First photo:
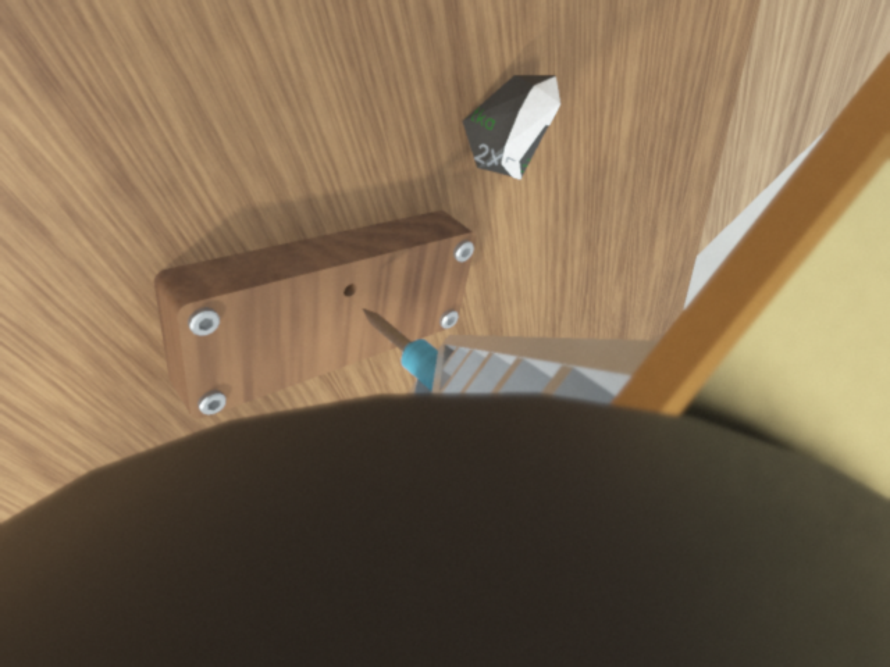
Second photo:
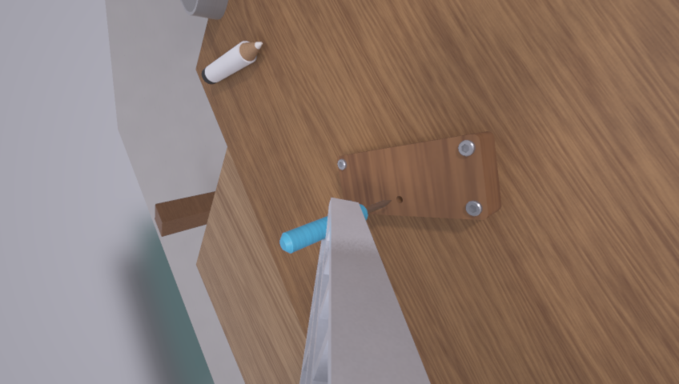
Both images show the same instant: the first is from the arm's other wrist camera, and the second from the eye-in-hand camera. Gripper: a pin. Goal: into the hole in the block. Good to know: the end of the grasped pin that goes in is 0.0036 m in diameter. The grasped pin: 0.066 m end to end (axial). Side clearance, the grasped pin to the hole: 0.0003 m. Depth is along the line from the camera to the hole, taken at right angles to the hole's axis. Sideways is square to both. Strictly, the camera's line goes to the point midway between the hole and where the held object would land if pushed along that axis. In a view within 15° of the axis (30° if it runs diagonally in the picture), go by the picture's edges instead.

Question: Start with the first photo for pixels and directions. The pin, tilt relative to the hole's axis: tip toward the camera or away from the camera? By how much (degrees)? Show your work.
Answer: Tip at x=363, y=309
30 mm back along its center line: x=434, y=370
If it were straight, that would be at x=429, y=375
The difference has a component of 0.1 px away from the camera
At about 2.15 px/mm, that's 0.1 / 2.15 = 0.0 mm
Its rear end leans asin(0.0 / 30) = 0° that way
Answer: 0°
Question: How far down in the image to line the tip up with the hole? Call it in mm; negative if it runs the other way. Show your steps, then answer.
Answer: Tip at x=363, y=309, hole at x=350, y=290
Gap along the axis ≈ 7.5 mm
Pushed straight in, it lands at x=348, y=294
Its miss has a component of 4.3 px down in the image
Scale that way ≈ 3.61 px/mm
Offset = 4.3 / 3.61 = 1.2 mm
Answer: -1.2
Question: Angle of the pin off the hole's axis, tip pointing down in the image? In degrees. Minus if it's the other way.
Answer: 3
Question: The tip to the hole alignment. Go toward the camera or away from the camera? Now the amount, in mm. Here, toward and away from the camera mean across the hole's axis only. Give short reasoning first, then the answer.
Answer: The first photo: tip at x=363, y=309, hole at x=350, y=290
The second photo: tip at x=391, y=200, hole at x=399, y=199
Let g be the gap along the axis, d the offset away from the first photo's camera, and s the offset downward in the first photo
s ≈ 1.2 mm
In the first photo it looks 6.0 mm out along the axis: 0.74 g + 0.68 d = 6.0
In the second photo it looks -1.1 mm across the axis (down is positive): -0.93 d - 0.37 s = -1.1
Solving: g = 7.5 mm, d = 0.7 mm
Answer: toward, 0.7 mm
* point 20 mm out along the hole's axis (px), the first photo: x=391, y=330
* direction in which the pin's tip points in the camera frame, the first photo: [-0.66, -0.52, 0.54]
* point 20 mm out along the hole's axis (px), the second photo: x=375, y=208
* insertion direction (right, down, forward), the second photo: [0.73, -0.21, 0.65]
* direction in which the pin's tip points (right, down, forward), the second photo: [0.75, -0.25, 0.61]
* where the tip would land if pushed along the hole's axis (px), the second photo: x=399, y=197
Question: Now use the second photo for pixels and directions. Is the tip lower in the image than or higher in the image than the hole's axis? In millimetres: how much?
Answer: higher, 1.1 mm
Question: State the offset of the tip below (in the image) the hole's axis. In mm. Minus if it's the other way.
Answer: -1.1
